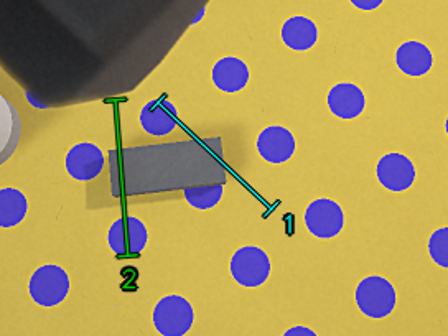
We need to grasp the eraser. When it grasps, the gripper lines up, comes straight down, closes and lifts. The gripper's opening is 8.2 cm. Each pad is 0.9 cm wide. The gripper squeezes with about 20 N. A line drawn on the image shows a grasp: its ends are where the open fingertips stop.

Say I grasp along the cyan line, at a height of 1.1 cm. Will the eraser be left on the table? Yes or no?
Yes
